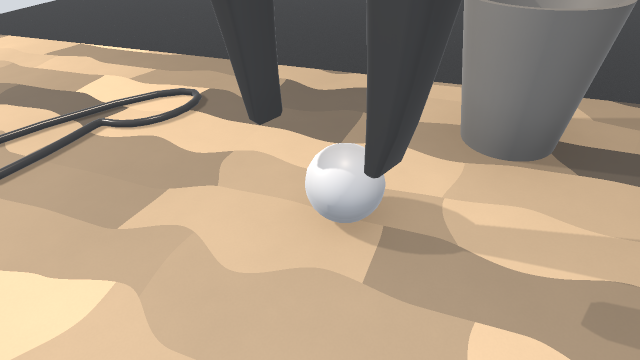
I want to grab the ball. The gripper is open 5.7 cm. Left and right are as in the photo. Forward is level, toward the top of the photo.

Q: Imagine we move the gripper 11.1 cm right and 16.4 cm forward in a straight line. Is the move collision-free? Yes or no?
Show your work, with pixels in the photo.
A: Path of the gripper's tip: (318, 141) to (471, 22)
Height above the table: 5.0 cm to 5.0 cm
After 9.4 cm, a finger hits the cup at (505, 5).
Answer: No
